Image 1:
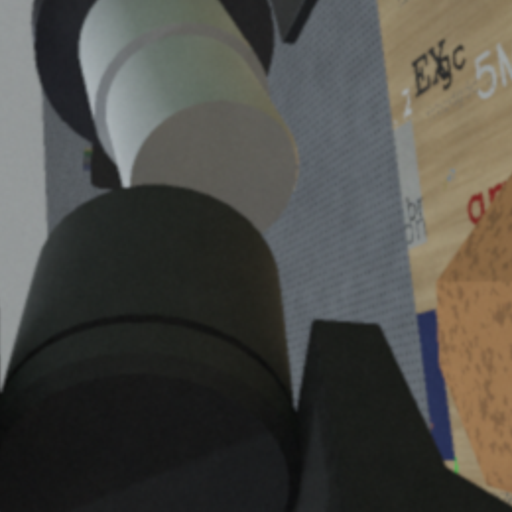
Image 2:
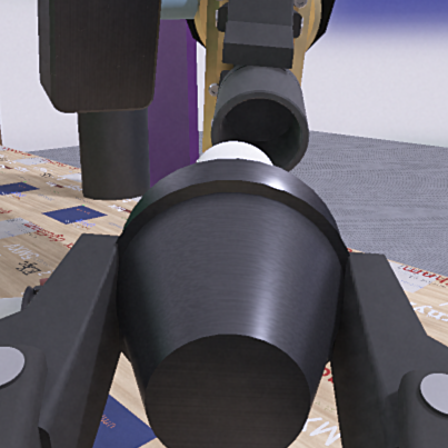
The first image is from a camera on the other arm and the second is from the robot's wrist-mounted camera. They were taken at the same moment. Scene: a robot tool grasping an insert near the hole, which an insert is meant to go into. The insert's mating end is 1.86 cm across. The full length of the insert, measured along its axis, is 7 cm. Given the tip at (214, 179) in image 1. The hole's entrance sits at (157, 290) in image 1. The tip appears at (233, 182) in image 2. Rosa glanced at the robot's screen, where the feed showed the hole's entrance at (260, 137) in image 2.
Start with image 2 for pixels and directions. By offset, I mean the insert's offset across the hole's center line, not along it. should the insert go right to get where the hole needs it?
yes
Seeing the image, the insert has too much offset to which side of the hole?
The left
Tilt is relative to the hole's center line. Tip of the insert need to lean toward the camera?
Yes
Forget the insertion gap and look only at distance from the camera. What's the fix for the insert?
Move it toward the camera.
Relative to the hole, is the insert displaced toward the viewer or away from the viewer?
Away from the viewer
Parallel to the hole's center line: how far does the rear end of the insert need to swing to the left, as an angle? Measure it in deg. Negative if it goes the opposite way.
+2
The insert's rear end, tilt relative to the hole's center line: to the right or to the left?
Right
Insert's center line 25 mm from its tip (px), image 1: (174, 89)
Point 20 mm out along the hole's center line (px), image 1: (165, 188)
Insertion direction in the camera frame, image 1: [0.00, 0.50, -0.87]
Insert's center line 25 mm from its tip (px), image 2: (232, 227)
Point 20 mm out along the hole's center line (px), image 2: (259, 179)
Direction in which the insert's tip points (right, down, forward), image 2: [-0.04, -0.33, 0.94]
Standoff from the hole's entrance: 13 mm
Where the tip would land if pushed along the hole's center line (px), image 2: (236, 155)
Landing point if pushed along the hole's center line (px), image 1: (215, 247)
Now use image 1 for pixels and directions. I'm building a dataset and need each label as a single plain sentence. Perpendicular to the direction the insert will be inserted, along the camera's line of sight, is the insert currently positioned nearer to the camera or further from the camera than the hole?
It is positioned nearer to the camera.
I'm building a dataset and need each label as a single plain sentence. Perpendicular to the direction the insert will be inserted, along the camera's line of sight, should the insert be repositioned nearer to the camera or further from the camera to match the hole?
It should be repositioned further from the camera.
